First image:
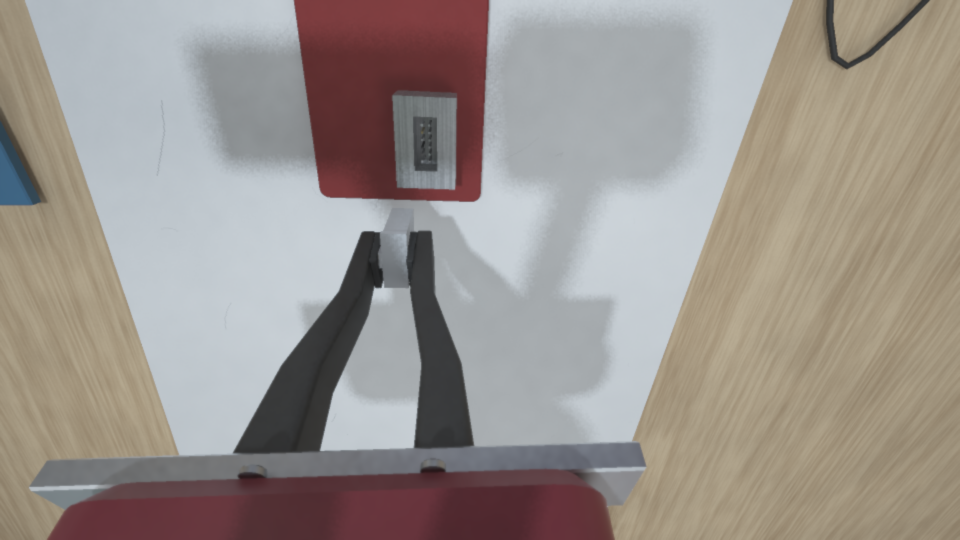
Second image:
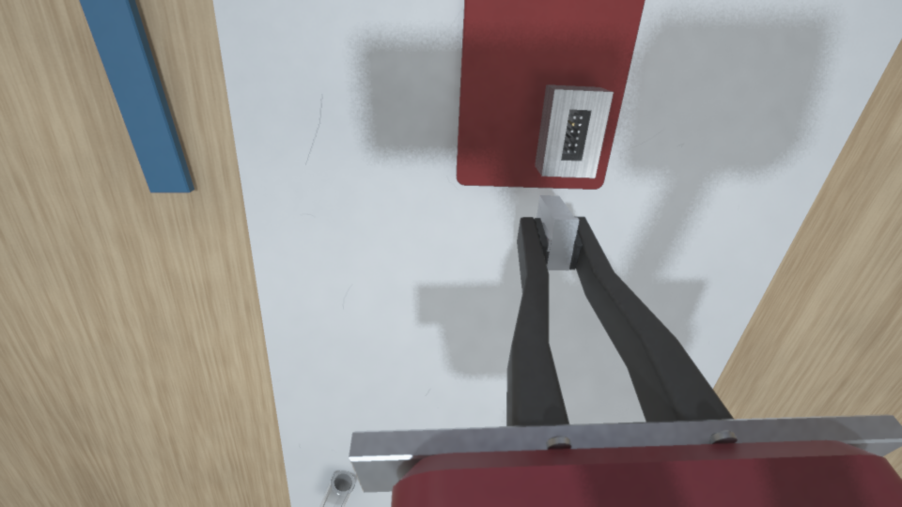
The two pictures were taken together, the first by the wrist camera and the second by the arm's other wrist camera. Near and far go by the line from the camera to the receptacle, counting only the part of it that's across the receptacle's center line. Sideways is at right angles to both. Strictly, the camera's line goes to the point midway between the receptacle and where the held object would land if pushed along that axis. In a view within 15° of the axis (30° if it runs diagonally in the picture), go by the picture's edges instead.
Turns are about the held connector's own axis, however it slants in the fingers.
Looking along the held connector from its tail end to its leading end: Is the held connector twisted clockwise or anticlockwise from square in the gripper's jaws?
Clockwise
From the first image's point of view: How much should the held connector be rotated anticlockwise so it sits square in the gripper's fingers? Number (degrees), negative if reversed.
2
